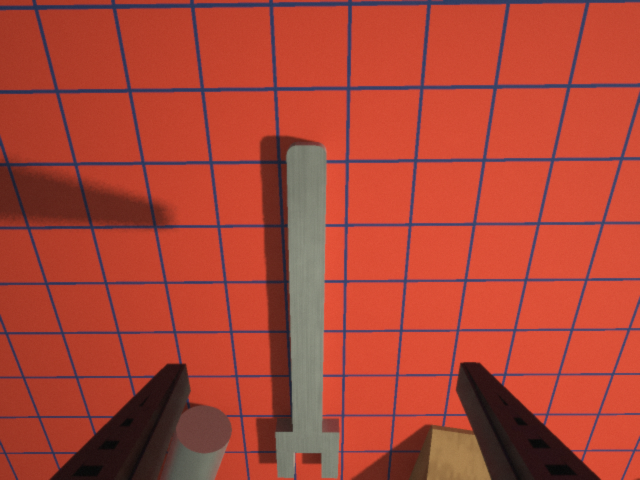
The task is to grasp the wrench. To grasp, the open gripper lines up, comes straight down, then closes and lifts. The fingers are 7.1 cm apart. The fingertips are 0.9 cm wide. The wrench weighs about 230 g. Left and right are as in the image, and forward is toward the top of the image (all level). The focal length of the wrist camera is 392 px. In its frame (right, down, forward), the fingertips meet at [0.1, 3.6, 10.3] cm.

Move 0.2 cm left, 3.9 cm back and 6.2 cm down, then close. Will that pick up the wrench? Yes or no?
No

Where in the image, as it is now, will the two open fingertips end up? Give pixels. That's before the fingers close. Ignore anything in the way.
[238, 346] and [396, 345]

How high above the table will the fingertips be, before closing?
1.6 cm
